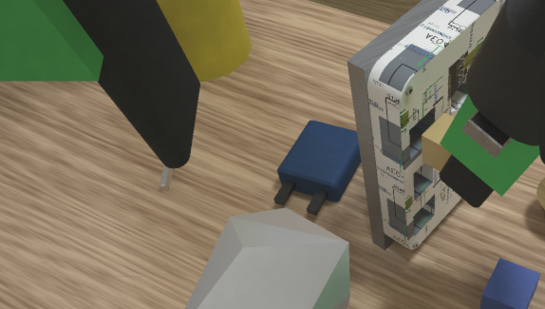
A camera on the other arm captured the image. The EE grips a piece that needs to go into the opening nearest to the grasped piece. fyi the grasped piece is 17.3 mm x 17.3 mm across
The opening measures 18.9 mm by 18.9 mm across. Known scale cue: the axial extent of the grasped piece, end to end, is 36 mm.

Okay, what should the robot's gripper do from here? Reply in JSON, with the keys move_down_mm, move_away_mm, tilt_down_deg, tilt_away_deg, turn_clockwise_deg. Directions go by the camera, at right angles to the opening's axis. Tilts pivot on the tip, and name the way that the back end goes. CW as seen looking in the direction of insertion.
{"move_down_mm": 0.6, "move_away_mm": -0.4, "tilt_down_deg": 0, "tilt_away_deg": 0, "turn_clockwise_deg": 0}
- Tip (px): (432, 136)
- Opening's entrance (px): (422, 133)
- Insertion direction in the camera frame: [-0.78, -0.48, 0.39]
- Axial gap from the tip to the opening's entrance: 4.9 mm
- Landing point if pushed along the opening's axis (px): (423, 132)
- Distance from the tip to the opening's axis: 0.7 mm
